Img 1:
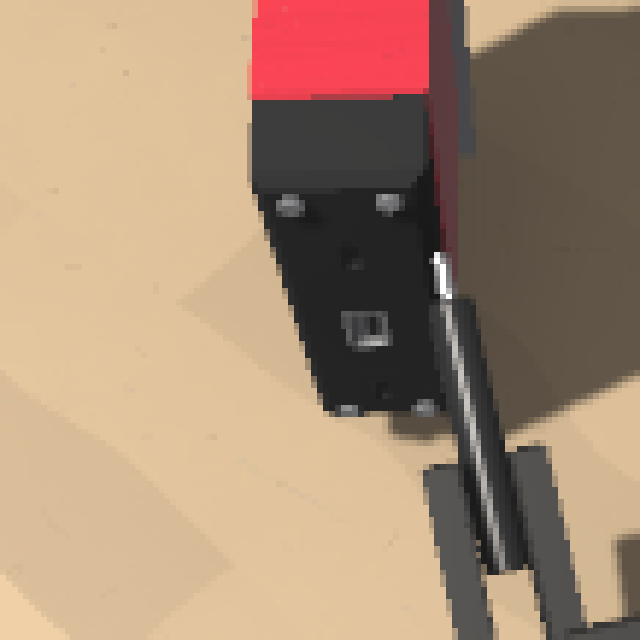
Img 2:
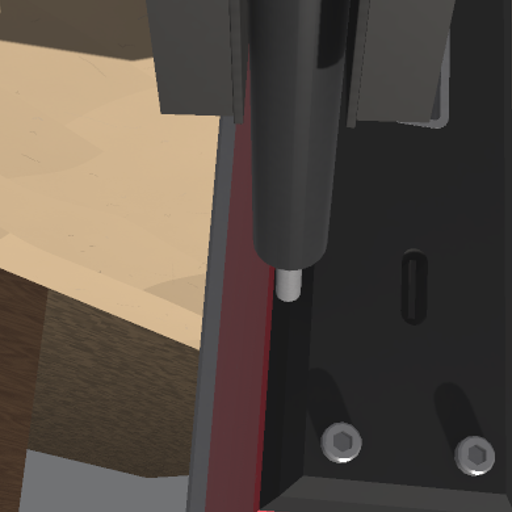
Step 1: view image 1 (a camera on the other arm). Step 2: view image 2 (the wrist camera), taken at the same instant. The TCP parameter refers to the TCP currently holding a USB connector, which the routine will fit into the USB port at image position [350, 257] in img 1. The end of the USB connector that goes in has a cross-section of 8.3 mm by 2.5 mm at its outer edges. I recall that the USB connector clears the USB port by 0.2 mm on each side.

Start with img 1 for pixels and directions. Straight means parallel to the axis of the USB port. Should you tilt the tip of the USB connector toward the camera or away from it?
away

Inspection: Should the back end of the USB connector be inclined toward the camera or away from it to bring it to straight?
The back end should be inclined 12.8° toward the camera.

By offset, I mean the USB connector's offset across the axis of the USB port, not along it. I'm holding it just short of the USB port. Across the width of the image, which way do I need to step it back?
To the left.

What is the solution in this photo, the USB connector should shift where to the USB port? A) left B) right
A

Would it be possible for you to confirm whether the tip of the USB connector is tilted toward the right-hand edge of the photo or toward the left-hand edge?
It is tilted toward the left-hand edge.

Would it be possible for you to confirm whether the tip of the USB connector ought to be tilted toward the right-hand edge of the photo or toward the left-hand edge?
It ought to be tilted toward the right-hand edge.
